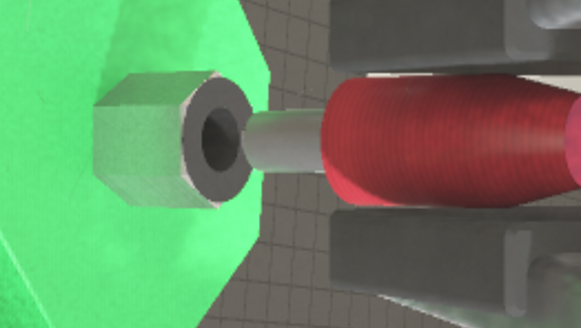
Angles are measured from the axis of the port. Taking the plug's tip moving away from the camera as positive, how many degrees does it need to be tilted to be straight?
-3°
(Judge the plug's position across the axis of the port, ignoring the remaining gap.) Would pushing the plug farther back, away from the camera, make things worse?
No
